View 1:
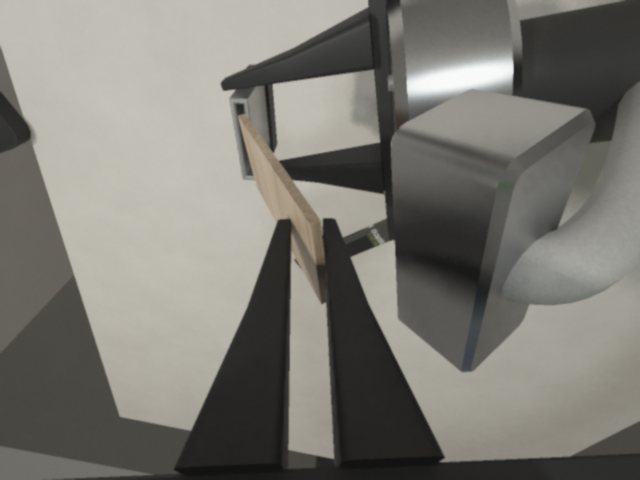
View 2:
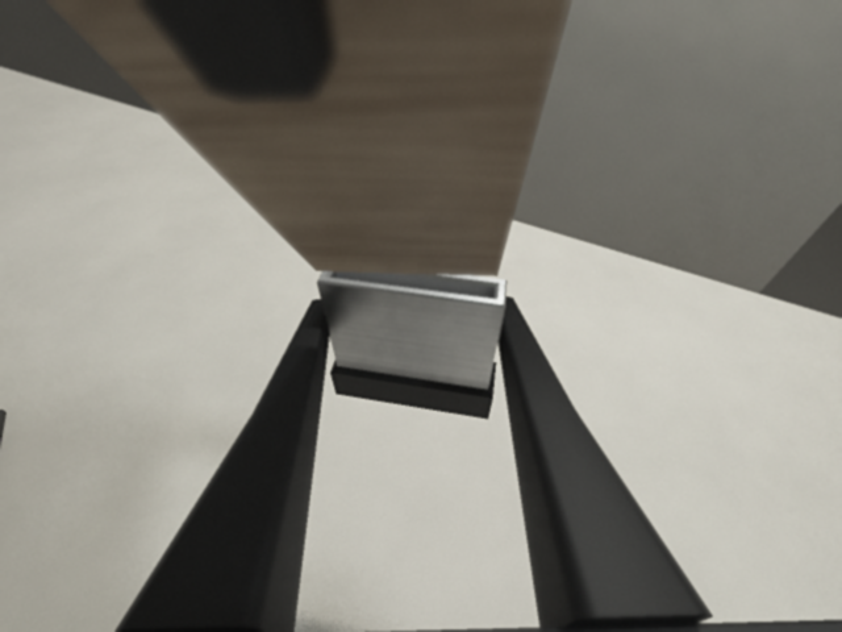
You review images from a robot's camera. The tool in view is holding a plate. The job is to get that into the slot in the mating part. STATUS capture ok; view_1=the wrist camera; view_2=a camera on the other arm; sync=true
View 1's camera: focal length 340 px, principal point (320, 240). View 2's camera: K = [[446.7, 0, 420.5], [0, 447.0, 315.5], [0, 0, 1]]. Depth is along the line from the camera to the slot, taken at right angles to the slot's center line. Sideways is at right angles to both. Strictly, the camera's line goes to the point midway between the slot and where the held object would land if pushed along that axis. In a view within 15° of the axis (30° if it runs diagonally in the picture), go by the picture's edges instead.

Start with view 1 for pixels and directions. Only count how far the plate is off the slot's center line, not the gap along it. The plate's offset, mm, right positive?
3.9 mm
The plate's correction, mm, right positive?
-3.9 mm
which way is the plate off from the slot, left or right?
right
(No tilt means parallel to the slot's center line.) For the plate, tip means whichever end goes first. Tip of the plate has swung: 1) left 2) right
1
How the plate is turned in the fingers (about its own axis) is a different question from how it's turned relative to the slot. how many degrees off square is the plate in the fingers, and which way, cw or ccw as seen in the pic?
6° ccw
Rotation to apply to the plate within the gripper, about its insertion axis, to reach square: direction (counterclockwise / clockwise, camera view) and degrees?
clockwise, 6°
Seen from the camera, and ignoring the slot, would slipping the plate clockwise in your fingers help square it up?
Yes
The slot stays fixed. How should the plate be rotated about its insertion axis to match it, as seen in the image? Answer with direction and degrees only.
clockwise 6 degrees
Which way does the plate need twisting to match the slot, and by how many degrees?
Clockwise, 6°
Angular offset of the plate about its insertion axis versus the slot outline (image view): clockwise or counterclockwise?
counterclockwise
